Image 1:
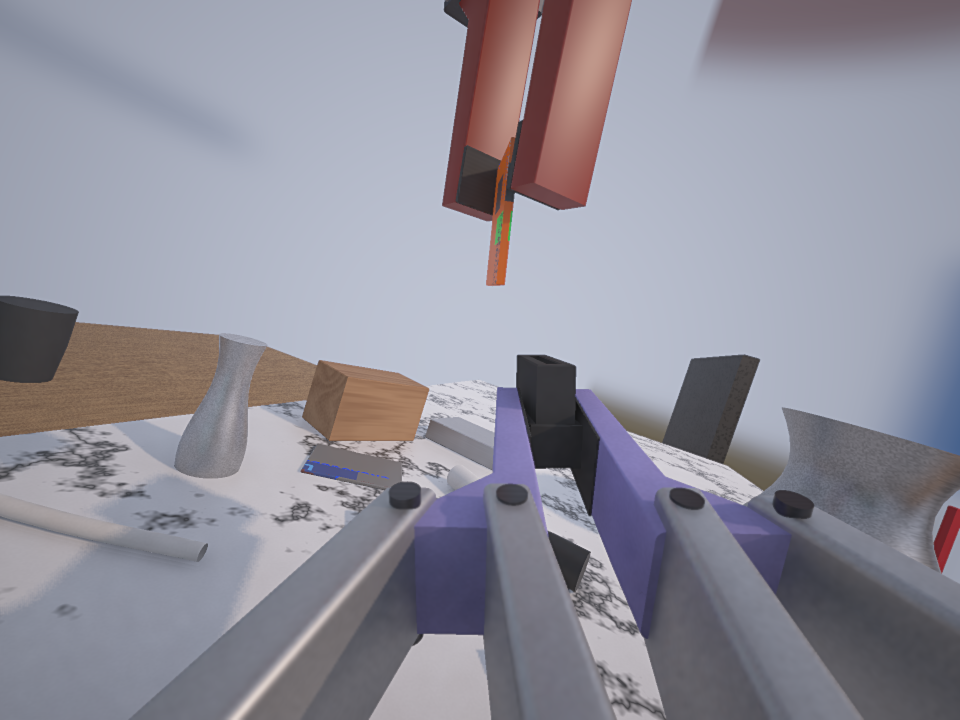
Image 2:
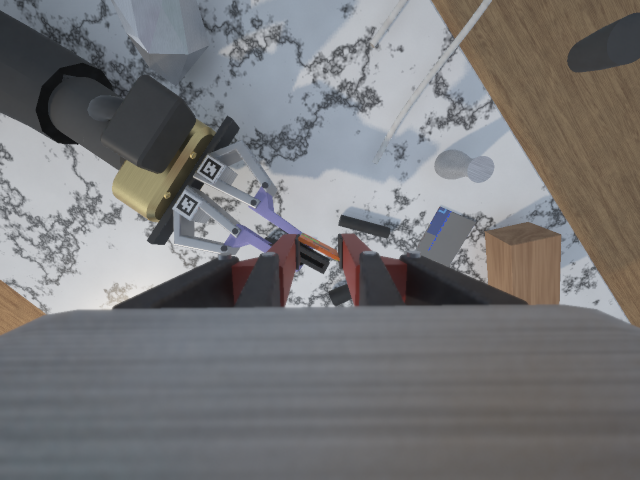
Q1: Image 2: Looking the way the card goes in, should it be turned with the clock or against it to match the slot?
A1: With it
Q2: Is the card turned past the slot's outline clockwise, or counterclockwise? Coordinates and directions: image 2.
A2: counterclockwise
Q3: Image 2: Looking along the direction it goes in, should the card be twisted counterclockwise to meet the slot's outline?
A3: No.
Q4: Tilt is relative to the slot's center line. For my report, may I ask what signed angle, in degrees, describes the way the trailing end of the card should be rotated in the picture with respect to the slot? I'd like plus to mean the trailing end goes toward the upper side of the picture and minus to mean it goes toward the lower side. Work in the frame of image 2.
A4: +2°
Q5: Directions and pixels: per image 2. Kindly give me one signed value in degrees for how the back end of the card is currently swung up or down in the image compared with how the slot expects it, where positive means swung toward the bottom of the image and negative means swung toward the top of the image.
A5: +2°
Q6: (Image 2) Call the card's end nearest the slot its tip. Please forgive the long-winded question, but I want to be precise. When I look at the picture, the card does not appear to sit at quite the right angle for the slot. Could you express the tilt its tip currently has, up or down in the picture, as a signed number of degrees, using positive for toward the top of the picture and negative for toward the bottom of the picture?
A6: +2°
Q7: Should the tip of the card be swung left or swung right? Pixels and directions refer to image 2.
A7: It should be swung left.
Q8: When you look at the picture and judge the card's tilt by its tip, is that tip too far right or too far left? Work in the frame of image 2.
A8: The tip is too far right.
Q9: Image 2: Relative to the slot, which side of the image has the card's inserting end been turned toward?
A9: Right
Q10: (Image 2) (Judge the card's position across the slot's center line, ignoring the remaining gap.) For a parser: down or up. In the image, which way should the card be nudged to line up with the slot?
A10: down
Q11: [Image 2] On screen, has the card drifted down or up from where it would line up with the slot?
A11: Up
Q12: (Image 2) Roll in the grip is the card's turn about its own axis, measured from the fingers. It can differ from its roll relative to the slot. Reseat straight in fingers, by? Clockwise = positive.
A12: -29°
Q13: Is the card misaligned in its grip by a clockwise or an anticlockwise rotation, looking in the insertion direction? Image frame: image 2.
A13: Clockwise
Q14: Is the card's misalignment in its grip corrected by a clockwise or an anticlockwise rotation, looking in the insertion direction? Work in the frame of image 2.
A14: Anticlockwise
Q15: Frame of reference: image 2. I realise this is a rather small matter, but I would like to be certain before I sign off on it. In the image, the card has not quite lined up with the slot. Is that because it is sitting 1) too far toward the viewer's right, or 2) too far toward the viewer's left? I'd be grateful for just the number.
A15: 1
